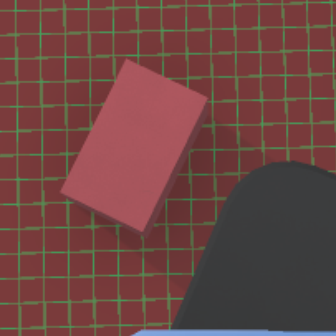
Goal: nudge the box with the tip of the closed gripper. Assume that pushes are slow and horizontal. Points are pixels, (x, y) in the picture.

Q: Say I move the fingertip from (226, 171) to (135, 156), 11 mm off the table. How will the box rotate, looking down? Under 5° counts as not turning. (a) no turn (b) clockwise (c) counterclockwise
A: a
